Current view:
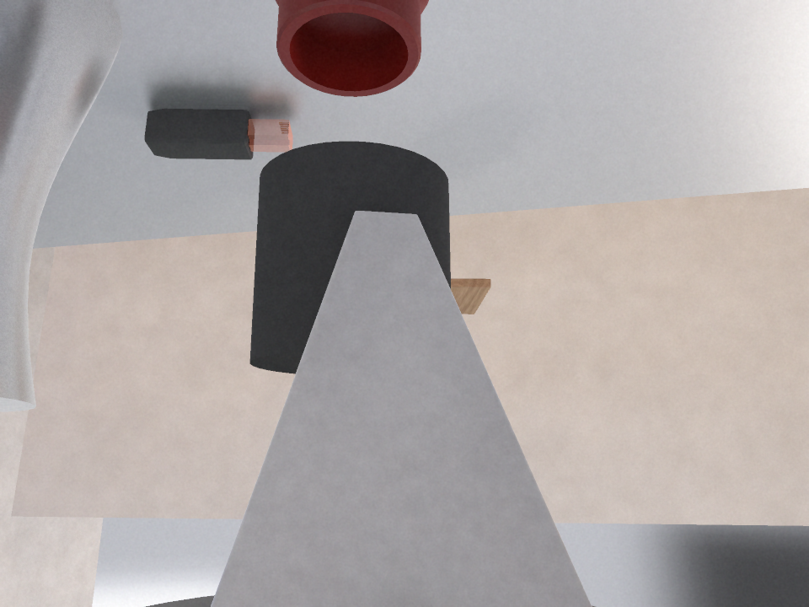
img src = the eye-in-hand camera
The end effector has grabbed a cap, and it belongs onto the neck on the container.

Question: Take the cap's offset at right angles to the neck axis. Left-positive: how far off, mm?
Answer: -1 mm
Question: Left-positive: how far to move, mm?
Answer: 1 mm
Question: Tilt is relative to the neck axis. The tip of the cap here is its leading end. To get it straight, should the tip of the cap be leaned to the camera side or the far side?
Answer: Lean it 3° to the far side.
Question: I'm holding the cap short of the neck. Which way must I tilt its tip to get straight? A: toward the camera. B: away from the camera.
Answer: B
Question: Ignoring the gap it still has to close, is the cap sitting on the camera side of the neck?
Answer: Yes
